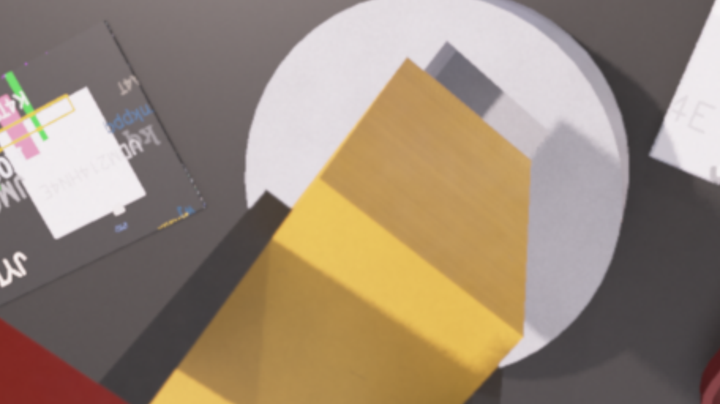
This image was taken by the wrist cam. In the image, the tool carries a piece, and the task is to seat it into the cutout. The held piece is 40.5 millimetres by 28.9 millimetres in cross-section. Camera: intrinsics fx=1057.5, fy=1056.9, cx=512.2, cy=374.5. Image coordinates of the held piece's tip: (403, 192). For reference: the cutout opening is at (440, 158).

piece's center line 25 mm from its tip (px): (385, 233)
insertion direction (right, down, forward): [0.14, -0.34, 0.93]
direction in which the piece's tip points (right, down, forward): [0.03, -0.43, 0.90]

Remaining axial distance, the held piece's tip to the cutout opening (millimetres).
Unclear from nearly end-on: probably 31 to 57 mm. A look from the side would help.
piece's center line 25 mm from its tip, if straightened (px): (367, 219)
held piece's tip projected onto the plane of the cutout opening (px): (450, 155)

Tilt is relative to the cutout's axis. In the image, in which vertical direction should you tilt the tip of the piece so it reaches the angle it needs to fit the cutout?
Down

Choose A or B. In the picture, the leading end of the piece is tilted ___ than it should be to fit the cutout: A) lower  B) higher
B

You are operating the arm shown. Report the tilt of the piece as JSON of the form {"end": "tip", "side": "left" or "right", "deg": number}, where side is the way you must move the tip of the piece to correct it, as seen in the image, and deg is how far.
{"end": "tip", "side": "right", "deg": 7}

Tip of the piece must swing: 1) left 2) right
2

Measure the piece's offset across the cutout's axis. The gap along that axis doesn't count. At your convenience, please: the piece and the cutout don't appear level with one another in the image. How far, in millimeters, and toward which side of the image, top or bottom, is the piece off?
Toward the top, 0.7 mm
